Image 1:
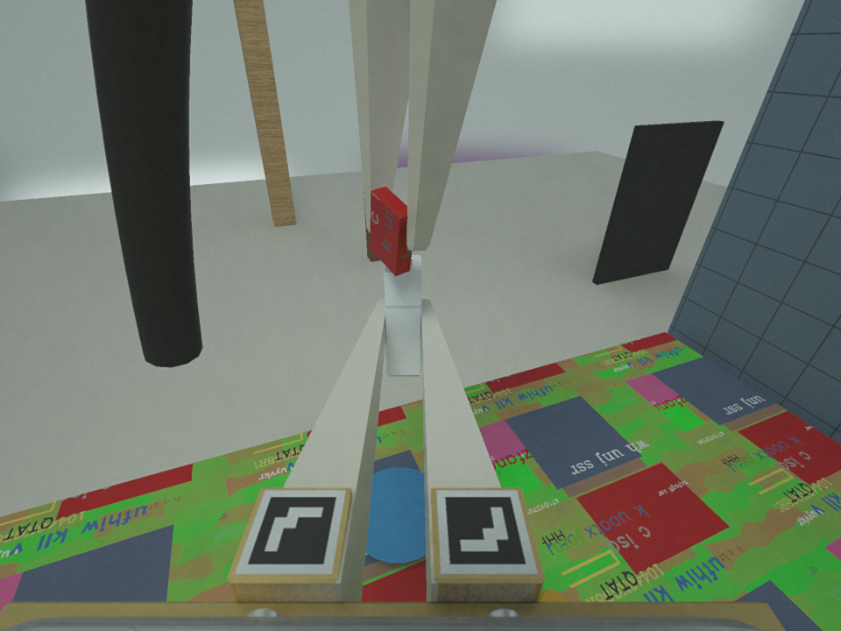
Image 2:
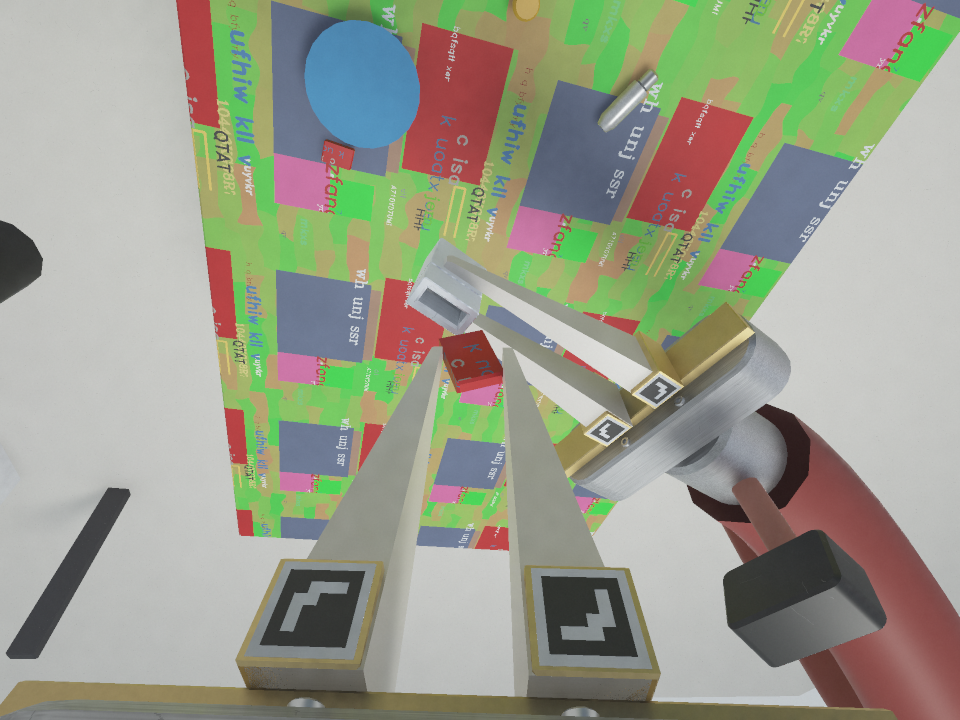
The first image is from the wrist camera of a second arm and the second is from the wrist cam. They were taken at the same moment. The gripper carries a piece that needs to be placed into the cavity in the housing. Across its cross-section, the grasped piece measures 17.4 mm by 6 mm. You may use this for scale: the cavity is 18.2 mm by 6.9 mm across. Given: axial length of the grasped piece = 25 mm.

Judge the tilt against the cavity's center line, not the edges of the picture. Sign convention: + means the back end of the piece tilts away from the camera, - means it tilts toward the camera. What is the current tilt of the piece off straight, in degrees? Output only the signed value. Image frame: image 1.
-25
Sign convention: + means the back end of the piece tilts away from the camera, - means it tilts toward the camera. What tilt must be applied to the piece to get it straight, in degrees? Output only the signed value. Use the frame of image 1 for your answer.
+25
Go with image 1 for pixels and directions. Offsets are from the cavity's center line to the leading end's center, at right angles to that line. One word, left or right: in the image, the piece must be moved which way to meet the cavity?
right
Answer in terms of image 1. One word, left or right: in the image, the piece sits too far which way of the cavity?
left
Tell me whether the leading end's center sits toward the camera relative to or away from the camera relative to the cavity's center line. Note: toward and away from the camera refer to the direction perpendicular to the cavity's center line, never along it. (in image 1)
toward
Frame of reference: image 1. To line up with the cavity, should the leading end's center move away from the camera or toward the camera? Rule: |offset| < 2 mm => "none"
away
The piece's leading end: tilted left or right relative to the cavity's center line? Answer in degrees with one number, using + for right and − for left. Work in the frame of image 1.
-4
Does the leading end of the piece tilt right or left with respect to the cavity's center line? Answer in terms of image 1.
left
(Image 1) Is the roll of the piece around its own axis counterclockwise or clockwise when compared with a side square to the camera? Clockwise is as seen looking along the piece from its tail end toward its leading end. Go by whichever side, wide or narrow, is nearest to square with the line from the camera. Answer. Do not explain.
counterclockwise
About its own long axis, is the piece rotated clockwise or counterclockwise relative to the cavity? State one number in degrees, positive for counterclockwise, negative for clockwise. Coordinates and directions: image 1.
35
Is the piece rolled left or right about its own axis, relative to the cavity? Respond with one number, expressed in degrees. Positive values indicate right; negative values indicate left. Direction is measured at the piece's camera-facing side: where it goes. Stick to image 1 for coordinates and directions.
35
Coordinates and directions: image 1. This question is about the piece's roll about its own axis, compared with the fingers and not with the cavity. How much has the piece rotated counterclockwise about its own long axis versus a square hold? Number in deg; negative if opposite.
-1
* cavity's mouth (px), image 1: (403, 262)
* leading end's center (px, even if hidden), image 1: (389, 261)
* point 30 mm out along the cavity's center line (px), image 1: (402, 182)
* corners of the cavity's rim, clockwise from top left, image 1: (395, 257), (412, 257), (412, 269), (393, 269)
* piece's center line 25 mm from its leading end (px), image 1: (393, 200)
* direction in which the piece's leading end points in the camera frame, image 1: [-0.09, 0.68, 0.72]
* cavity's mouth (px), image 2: (442, 308)
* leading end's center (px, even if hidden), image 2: (460, 338)
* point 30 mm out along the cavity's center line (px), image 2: (429, 350)
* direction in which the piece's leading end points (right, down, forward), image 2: [-0.32, -0.66, 0.69]
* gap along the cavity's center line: 3.6 mm
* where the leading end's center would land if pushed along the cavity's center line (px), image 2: (461, 333)
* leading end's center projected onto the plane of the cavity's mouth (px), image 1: (389, 271)
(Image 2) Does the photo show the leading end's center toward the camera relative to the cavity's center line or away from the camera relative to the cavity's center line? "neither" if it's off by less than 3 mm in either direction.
away
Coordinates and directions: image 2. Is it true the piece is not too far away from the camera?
No
